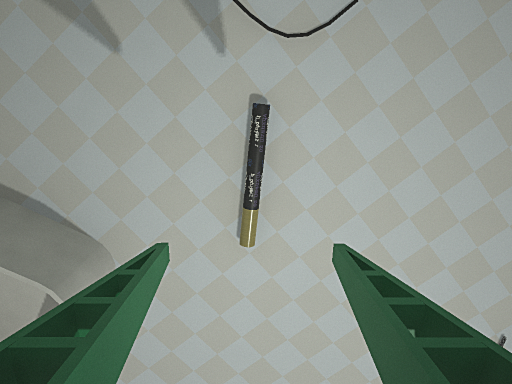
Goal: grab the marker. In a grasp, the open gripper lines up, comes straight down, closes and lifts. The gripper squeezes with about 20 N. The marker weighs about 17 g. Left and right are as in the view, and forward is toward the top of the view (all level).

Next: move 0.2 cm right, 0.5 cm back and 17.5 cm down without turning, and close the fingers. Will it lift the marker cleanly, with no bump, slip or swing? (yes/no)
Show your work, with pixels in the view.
Open fingertips: (216, 173) and (289, 173)
Their height above the table: 0.3 cm
Way in: clear.
The fingers overlap it by 1.3 cm from their tips.
Width at the pads: 1.6 cm
Once gripped, the pads press on it head-on.
Weight: about 17 g
Center of mass: (253, 178), 0.4 cm horizontally from the middle of where it's gripped
The pads can hold that.
Answer: yes

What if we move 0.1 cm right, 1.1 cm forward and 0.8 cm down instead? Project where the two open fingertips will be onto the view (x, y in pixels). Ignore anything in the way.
(173, 221) and (331, 222)

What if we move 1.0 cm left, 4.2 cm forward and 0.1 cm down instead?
(136, 155) and (314, 157)
